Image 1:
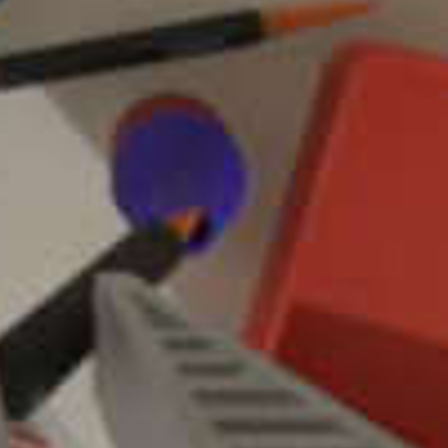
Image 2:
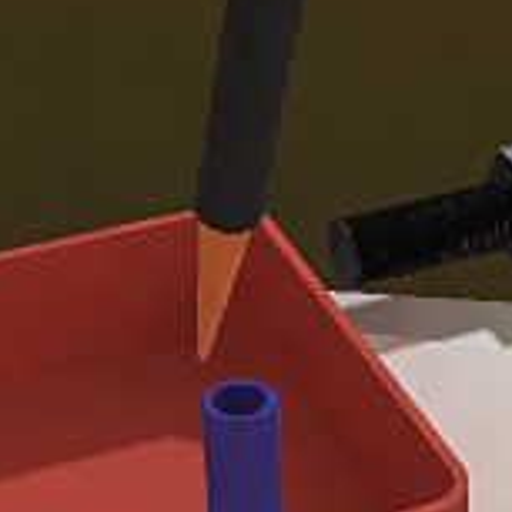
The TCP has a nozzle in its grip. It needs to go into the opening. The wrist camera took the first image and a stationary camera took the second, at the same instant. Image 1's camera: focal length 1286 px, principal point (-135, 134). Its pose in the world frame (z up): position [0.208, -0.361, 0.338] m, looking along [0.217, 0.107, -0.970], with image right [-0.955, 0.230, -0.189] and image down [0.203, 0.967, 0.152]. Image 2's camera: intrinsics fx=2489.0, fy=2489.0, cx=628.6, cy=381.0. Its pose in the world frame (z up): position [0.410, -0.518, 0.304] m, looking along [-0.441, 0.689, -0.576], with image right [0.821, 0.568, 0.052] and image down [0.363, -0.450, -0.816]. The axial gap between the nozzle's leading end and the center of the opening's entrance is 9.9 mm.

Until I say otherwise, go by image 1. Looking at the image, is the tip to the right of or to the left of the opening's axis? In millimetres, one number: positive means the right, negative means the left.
0.4
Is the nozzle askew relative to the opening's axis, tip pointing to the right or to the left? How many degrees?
right, 16 degrees
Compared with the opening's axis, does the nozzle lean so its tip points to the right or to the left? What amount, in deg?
right, 16 degrees
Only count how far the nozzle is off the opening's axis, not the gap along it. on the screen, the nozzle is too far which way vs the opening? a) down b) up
b
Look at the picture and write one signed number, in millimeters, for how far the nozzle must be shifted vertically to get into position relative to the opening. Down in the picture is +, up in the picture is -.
+5.5 mm
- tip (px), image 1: (195, 211)
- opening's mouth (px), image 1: (189, 228)
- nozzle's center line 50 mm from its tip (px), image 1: (120, 279)
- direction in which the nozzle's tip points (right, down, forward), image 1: [0.45, -0.15, 0.88]
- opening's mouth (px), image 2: (239, 399)
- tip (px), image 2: (202, 355)
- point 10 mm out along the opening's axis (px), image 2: (236, 343)
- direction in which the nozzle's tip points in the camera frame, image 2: [-0.24, 0.66, 0.71]
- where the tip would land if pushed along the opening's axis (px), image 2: (205, 412)
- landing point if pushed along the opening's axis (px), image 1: (192, 200)
